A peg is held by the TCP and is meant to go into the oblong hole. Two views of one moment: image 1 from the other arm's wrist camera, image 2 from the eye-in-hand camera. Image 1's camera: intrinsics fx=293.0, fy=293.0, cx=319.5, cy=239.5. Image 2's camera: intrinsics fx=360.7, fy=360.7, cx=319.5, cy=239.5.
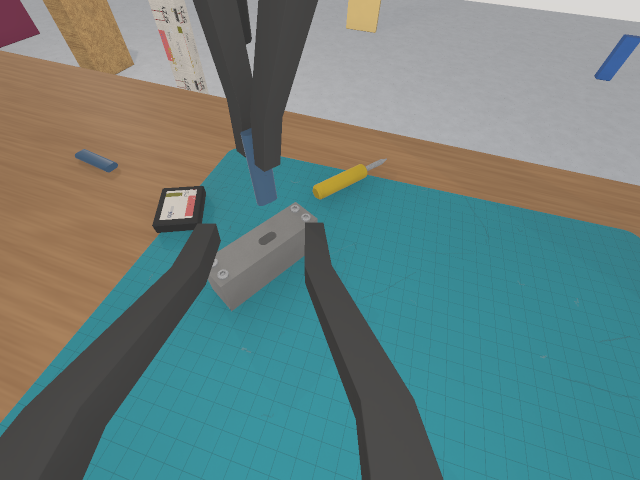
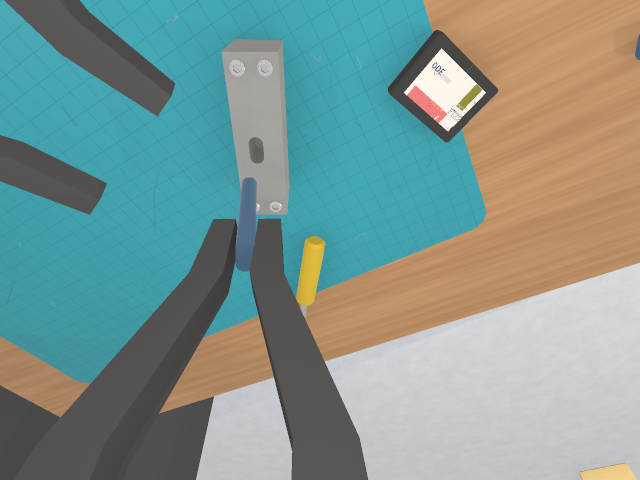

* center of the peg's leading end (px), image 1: (267, 200)
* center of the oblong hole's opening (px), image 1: (267, 238)
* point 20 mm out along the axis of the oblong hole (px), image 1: (263, 216)
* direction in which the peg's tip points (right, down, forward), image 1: [0.02, 0.68, 0.73]
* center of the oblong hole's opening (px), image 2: (256, 150)
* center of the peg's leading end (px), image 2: (249, 191)
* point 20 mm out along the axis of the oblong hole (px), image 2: (251, 170)
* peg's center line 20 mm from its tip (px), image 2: (247, 219)
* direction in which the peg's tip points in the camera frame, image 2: [-0.12, -0.61, 0.78]
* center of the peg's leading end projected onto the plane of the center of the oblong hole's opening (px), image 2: (257, 158)
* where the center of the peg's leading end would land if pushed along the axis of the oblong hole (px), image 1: (272, 234)

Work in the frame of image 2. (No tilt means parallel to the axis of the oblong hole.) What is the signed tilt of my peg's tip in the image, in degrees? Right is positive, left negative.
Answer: -5°

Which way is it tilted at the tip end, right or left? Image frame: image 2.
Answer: left

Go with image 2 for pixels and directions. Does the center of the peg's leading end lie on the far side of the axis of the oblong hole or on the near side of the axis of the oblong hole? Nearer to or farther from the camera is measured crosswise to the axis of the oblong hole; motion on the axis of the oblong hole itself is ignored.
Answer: far side

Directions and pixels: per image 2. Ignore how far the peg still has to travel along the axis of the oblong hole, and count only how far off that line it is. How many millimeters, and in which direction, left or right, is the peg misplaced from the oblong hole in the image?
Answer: 1.5 mm, right

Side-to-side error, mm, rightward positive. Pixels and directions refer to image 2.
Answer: 1.5 mm

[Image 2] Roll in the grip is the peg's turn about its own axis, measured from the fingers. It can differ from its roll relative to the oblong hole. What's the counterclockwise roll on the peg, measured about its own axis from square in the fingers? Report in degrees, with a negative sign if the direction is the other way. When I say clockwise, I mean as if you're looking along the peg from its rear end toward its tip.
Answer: -7
